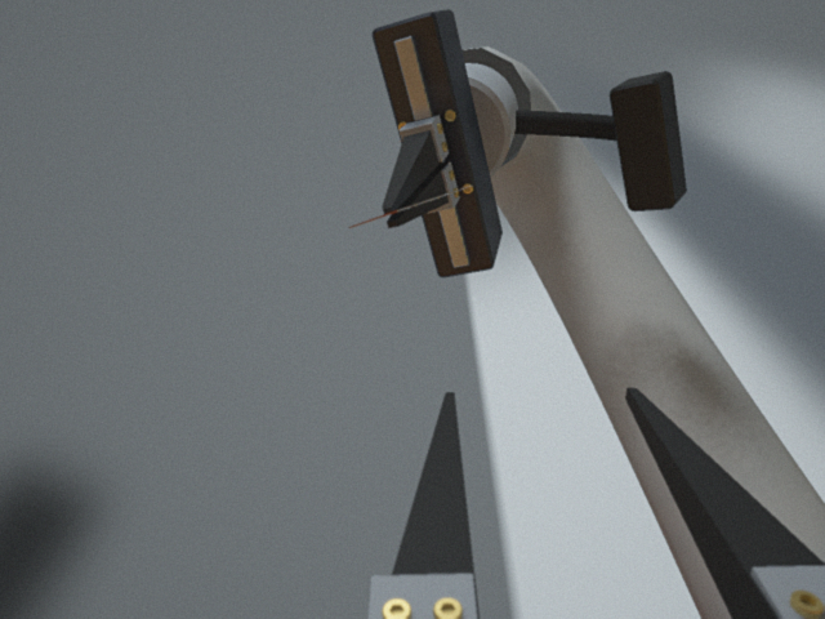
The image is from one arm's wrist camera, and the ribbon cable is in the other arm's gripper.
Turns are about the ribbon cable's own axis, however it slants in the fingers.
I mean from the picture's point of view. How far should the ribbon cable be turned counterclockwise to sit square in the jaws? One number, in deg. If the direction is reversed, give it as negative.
-12.8

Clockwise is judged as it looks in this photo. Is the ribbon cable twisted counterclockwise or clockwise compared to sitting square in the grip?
counterclockwise

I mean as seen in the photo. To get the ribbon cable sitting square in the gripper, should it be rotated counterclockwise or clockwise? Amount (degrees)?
clockwise, 12.8°
